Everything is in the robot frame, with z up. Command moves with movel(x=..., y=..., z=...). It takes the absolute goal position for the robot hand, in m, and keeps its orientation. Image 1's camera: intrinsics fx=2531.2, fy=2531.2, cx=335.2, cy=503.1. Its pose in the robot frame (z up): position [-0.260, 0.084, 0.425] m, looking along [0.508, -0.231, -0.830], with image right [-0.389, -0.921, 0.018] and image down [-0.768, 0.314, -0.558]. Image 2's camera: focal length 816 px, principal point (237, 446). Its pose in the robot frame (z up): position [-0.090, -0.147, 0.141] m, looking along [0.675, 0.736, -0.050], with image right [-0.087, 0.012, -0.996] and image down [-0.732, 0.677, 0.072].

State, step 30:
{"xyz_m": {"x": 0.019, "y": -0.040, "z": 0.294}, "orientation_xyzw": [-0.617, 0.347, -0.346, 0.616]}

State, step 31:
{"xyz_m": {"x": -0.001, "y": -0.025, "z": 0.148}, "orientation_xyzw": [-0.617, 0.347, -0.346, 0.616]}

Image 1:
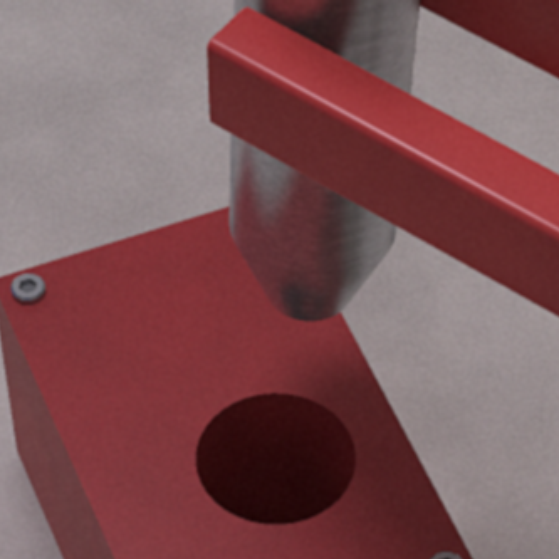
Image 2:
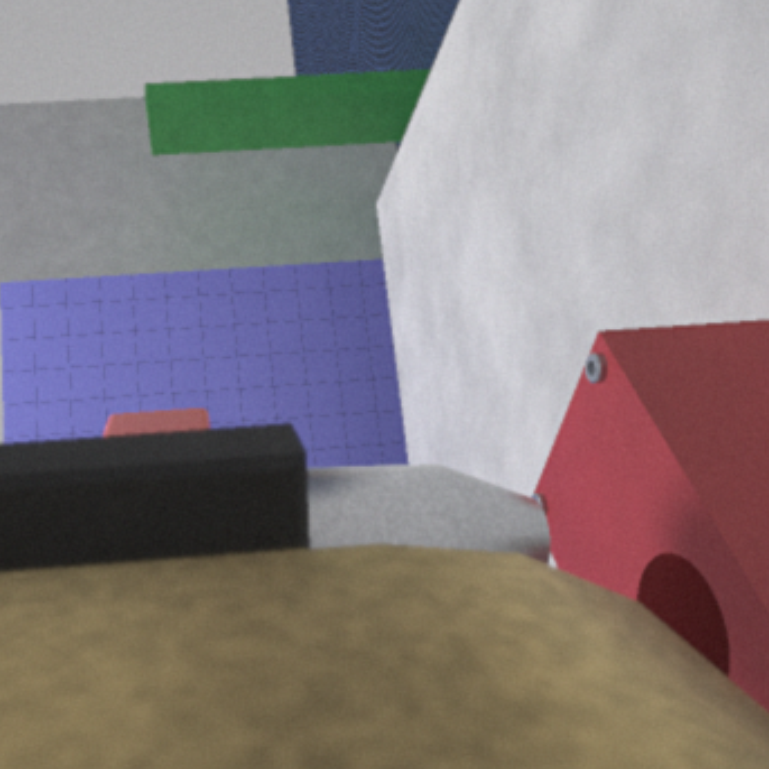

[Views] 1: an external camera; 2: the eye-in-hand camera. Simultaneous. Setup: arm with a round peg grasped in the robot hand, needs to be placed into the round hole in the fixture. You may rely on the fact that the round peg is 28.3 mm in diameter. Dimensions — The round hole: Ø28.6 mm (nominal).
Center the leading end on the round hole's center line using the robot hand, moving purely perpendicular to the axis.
movel(x=-0.015, y=-0.013, z=0.148)
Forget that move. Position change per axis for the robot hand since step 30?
{"x": -0.020, "y": 0.015, "z": -0.146}
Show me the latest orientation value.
[-0.617, 0.347, -0.346, 0.616]
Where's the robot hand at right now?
{"x": -0.001, "y": -0.025, "z": 0.148}
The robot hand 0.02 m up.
movel(x=-0.001, y=-0.025, z=0.168)
